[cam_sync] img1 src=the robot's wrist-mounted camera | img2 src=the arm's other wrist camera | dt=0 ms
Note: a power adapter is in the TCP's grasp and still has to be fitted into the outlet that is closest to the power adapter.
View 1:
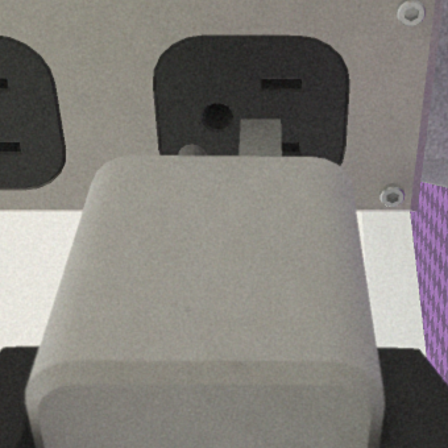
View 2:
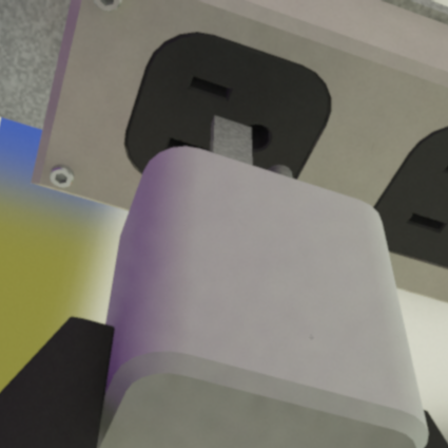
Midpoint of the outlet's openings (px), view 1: [251, 117]
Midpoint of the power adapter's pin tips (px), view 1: [229, 155]
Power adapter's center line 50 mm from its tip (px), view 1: [211, 397]
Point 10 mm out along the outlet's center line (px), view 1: [250, 148]
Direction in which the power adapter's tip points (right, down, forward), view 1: [-0.01, -0.55, 0.83]
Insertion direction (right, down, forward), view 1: [-0.01, -0.55, 0.83]
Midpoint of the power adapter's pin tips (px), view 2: [245, 164]
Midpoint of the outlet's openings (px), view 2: [224, 128]
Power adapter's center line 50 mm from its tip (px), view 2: [250, 402]
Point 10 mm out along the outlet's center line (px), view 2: [224, 160]
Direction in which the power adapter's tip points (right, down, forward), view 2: [0.06, -0.72, 0.69]
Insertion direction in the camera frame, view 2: [0.06, -0.72, 0.69]
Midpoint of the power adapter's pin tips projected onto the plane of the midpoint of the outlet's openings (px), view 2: [244, 129]
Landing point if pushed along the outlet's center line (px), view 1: [231, 121]
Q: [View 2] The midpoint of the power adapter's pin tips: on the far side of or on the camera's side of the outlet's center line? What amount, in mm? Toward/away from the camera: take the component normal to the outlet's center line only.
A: Far side, 0.5 mm
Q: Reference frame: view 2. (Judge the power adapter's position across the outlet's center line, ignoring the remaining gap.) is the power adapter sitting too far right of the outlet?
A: yes
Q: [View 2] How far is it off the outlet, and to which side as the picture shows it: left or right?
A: 3.6 mm to the right
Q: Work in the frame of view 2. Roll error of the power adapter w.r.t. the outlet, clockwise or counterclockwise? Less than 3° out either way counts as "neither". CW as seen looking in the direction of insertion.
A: neither
